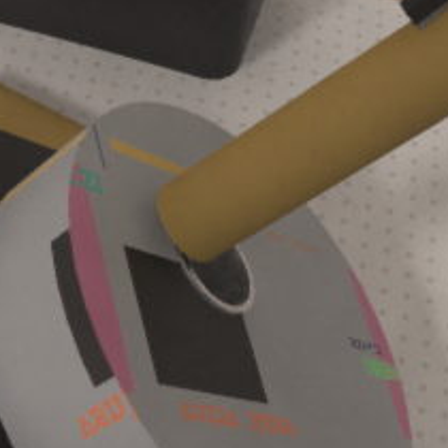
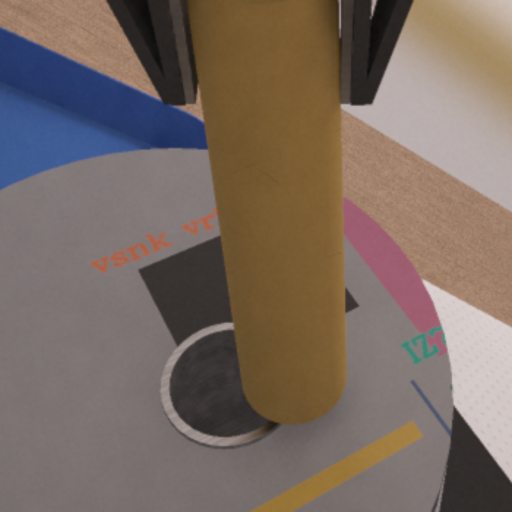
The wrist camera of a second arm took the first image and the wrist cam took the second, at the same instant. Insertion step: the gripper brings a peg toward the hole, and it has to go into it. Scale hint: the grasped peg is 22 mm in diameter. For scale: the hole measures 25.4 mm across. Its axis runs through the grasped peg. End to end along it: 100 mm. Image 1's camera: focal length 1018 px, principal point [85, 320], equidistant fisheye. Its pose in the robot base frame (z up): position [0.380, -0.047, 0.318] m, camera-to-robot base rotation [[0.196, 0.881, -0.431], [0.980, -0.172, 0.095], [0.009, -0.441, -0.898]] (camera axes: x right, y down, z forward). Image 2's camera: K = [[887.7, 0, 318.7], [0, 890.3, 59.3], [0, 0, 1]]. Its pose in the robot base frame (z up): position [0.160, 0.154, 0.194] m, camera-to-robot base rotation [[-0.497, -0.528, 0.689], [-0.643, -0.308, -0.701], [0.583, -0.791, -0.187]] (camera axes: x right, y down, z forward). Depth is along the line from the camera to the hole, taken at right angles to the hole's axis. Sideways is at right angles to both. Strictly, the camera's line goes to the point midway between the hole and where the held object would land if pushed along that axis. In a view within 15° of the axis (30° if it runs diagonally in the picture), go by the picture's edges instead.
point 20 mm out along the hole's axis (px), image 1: [276, 223]
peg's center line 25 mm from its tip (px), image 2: [288, 299]
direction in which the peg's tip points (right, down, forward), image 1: [-0.69, 0.42, 0.59]
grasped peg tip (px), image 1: [186, 223]
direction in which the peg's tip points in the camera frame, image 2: [0.03, 0.80, 0.61]
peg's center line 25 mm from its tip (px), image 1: [264, 173]

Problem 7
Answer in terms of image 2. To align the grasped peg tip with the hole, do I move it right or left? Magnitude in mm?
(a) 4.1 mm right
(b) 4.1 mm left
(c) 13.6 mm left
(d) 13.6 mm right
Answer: c

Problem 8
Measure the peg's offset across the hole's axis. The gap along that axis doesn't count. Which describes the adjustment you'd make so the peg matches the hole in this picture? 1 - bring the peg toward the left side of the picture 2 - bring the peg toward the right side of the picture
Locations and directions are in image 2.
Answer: 1

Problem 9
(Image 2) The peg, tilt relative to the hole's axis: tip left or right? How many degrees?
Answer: right, 2°

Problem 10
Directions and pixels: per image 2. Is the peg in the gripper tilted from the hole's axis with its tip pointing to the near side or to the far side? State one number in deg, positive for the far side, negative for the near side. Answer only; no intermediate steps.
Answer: 0
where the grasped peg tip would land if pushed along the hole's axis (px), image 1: [180, 227]
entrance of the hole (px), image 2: [229, 380]
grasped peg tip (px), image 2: [294, 375]

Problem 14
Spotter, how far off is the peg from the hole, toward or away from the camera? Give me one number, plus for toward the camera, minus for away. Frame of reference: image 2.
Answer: +1.9 mm

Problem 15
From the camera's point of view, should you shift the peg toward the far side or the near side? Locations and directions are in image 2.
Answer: The far side
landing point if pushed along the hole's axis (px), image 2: [294, 381]
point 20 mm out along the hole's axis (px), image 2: [223, 322]
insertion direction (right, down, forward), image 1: [-0.67, 0.44, 0.60]
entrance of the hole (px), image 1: [217, 261]

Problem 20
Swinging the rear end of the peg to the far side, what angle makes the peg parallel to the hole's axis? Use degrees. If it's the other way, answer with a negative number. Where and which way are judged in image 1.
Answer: -1
